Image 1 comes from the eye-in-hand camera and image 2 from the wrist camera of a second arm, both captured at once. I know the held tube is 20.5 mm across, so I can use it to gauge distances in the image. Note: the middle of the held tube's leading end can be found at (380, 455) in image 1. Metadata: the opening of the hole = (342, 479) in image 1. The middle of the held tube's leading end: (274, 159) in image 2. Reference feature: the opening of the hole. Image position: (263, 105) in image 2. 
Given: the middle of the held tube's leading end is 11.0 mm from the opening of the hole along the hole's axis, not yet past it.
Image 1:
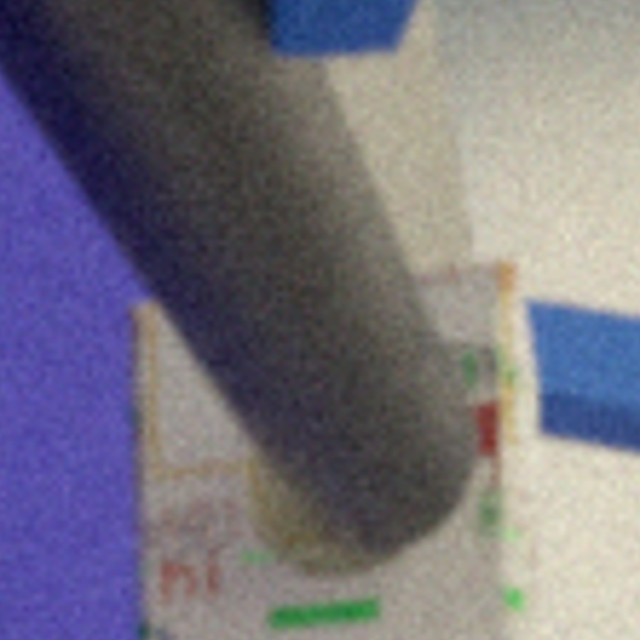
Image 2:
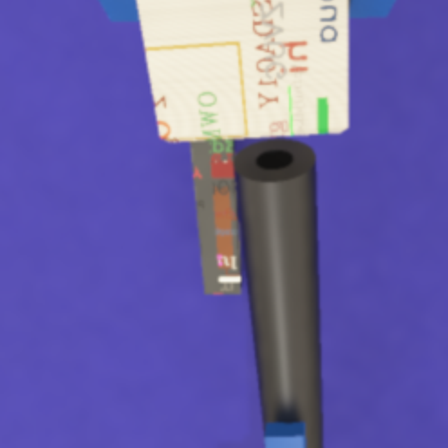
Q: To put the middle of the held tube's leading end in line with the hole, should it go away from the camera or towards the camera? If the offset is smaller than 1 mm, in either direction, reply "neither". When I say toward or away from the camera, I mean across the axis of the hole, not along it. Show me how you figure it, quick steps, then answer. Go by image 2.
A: Image 2: tip at (274, 159), hole at (263, 105)
Image 1: tip at (380, 455), hole at (342, 479)
Let g be the gap along the axis, d the offset away from image 2's camera, and s the offset to the right in image 2
s ≈ 1.7 mm
In image 2 it looks 12.3 mm out along the axis: 0.93 g - 0.37 d = 12.3
In image 1 it looks 4.5 mm across the axis (right is positive): -0.91 d - 0.41 s = 4.5
Solving: g = 11.0 mm, d = -5.7 mm
So: Away
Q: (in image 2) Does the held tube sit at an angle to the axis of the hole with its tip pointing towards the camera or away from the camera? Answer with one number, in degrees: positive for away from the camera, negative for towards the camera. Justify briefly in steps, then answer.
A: Tip at (274, 159)
50 mm back along its center line: (285, 317)
If it were straight, that would be at (285, 325)
The difference has a component of 7.6 px away from the camera
At about 2.04 px/mm, that's 7.6 / 2.04 = 3.7 mm
Its rear end leans asin(3.7 / 50) = 4° that way, so its tip points towards the camera
So: -4
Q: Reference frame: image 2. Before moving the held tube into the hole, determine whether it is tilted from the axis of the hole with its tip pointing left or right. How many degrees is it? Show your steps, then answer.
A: Tip at (274, 159)
50 mm back along its center line: (285, 317)
If it were straight, that would be at (285, 325)
The difference has a component of 0.4 px right
At about 3.42 px/mm, that's 0.4 / 3.42 = 0.1 mm
Its rear end leans asin(0.1 / 50) = 0° that way
So: 0 degrees
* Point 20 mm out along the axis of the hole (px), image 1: (313, 406)
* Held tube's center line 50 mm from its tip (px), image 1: (261, 238)
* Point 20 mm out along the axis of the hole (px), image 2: (269, 183)
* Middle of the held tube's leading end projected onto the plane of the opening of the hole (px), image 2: (271, 114)
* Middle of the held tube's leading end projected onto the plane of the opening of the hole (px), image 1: (393, 493)
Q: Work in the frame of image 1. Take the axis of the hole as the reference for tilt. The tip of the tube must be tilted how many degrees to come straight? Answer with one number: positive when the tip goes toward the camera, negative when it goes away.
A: -2°
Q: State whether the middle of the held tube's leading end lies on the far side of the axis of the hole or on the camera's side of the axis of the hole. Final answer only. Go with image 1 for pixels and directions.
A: Camera's side
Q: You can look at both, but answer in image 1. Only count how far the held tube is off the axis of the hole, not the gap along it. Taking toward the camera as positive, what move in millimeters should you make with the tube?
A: -3.8 mm
